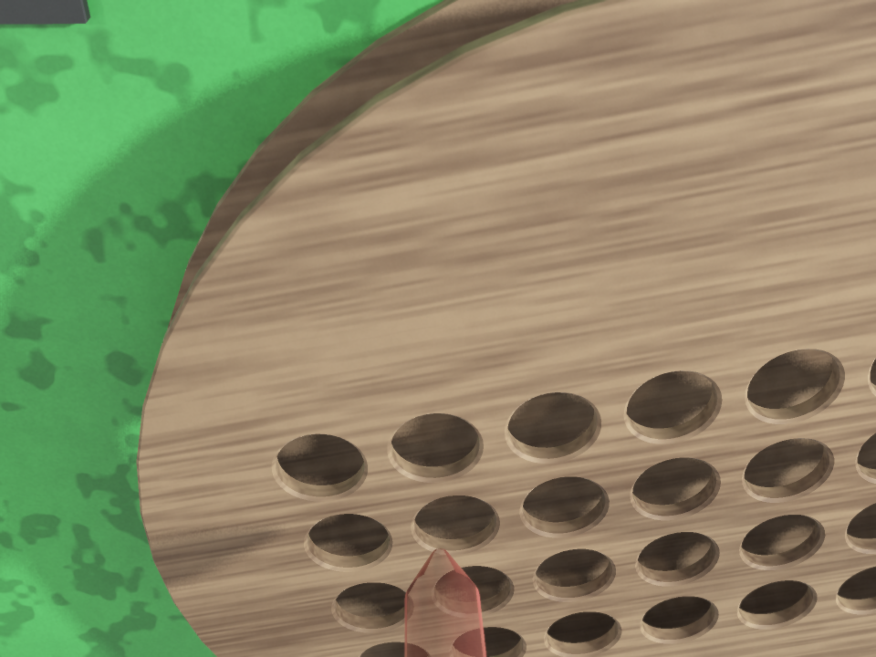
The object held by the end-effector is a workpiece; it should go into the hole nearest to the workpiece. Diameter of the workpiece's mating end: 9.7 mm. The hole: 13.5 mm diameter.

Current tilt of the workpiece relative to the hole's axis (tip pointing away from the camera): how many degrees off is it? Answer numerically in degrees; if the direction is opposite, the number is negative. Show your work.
If it were straight, the workpiece would be seen about 51° from end-on
It's seen about 40° from end-on
Its rear end leans 51 - 40 = 11° nearer to the camera, so its tip points further from the camera
=> +11
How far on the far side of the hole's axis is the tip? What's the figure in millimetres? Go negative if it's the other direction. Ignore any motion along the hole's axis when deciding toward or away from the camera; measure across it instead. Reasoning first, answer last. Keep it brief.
Tip at x=439, y=555, hole at x=435, y=449
Gap along the axis ≈ 16.2 mm
Pushed straight in, it lands at x=434, y=470
Its miss has a component of 21.1 px further from the camera
Scale that way ≈ 4.7 px/mm
Offset = 21.1 / 4.7 = 4.5 mm
=> +4.5
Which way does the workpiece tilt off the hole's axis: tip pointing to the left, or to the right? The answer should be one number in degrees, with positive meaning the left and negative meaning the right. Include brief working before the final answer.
Tip at x=439, y=555
10 mm back along its center line: x=442, y=606
If it were straight, that would be at x=444, y=617
The difference has a component of 0.7 px to the left
At about 7.77 px/mm, that's 0.7 / 7.77 = 0.1 mm
Its rear end leans asin(0.1 / 10) = 1° that way, so its tip points to the right
=> -1
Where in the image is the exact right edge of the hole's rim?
x=480, y=445
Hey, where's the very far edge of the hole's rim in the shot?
x=437, y=480
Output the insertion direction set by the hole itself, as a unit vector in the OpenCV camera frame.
[-0.05, -0.60, 0.80]
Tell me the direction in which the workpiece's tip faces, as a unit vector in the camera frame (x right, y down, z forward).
[-0.03, -0.43, 0.90]
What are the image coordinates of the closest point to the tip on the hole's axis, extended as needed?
x=441, y=533
